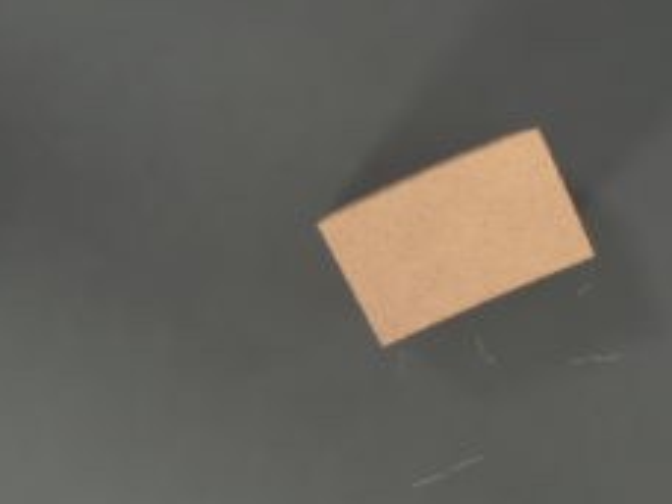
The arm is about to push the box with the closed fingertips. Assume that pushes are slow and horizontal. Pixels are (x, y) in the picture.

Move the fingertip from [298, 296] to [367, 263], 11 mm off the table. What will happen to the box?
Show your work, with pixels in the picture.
In the picture, it goes mostly right.
The center of mass is at [448, 231]. Projected to the push's height, it's at [443, 228].
The push's line passes through the center of mass.
Pushing right, through the center of mass, slides it with almost no turn.
Answer: It slides along with almost no turn.
